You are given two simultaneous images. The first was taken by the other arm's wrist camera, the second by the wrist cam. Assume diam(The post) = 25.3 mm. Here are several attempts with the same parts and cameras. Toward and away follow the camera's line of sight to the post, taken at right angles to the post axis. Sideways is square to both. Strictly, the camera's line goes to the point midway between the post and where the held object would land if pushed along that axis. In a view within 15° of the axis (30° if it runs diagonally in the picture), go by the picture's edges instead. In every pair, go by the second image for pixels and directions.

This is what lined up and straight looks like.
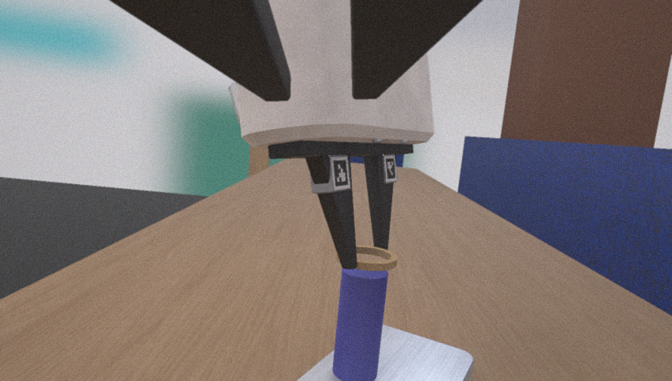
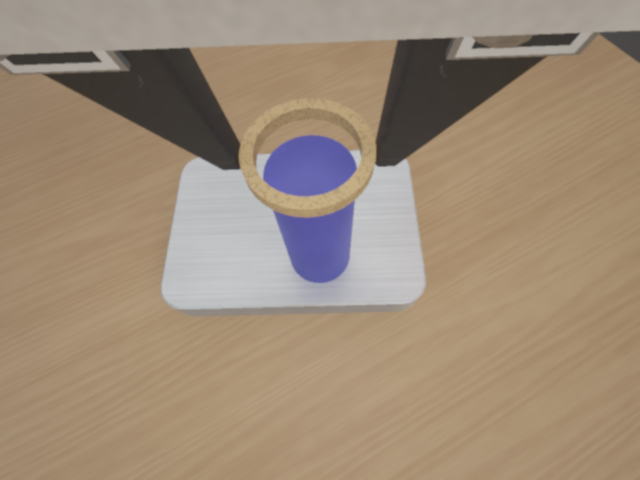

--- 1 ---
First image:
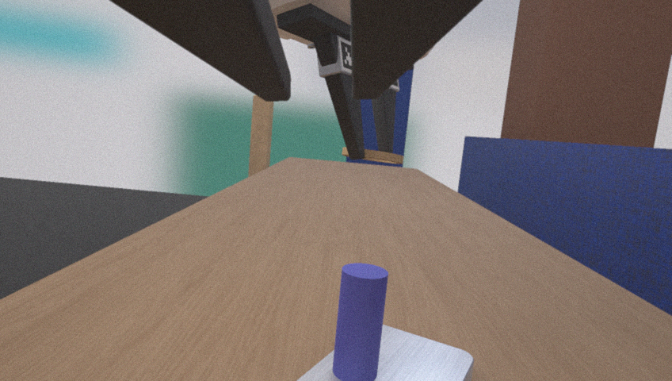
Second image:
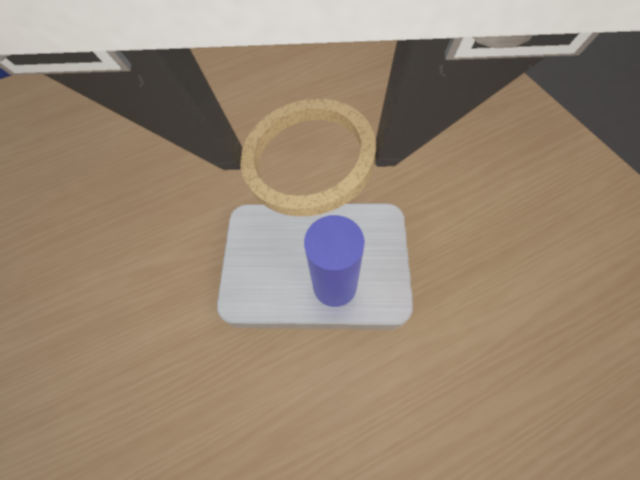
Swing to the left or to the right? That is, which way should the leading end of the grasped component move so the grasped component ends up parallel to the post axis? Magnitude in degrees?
6.8 deg left
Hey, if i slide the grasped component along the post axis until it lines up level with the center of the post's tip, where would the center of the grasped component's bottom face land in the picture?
(319, 252)
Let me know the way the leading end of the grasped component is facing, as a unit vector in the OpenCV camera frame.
[0.16, 0.42, 0.89]

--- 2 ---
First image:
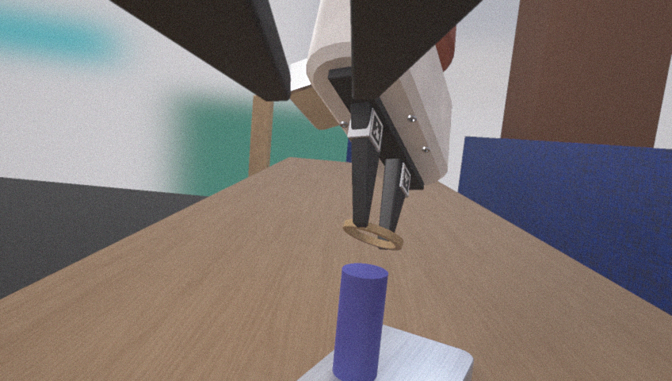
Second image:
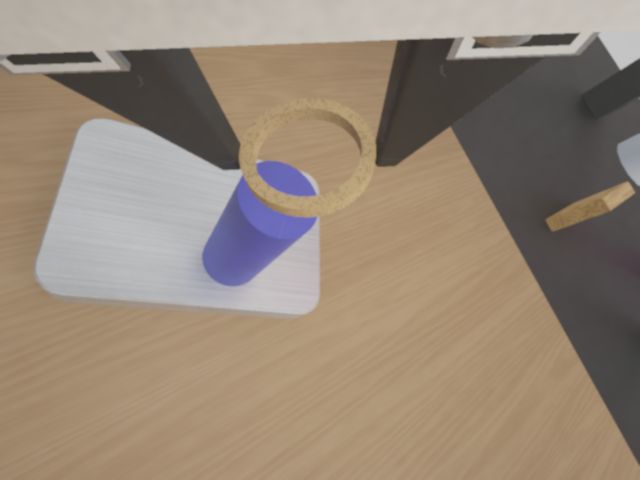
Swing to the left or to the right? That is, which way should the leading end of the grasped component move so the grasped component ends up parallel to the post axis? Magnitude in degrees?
25.9 deg left
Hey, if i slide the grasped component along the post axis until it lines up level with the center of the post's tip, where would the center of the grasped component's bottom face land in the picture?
(282, 192)
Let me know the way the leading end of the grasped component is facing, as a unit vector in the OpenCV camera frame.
[0.04, 0.41, 0.91]

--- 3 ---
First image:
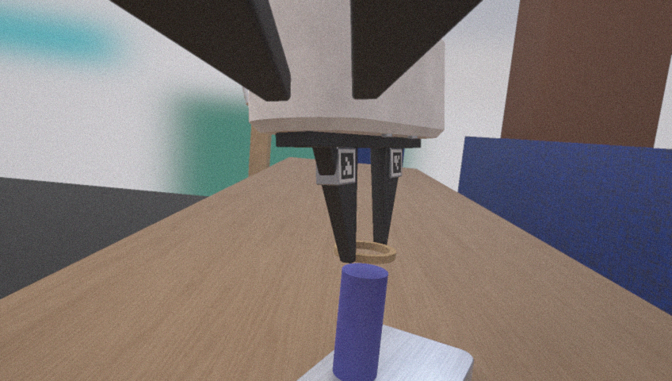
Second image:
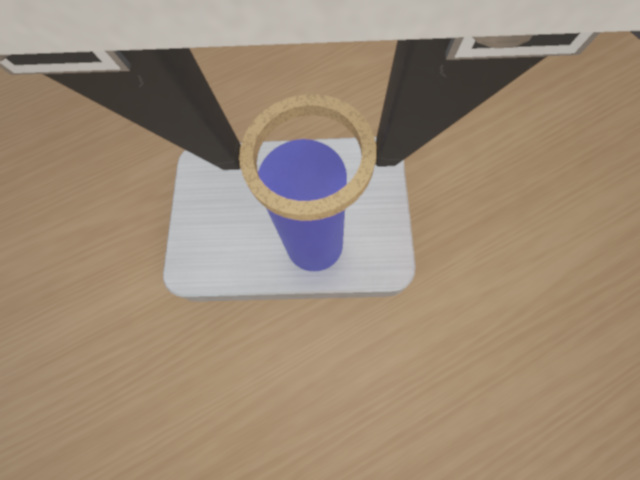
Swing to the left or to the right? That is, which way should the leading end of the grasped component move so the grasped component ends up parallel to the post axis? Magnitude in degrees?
1.8 deg left
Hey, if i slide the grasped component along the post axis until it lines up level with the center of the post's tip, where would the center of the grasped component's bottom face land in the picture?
(311, 177)
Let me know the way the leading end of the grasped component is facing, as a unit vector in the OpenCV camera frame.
[0.07, 0.31, 0.95]
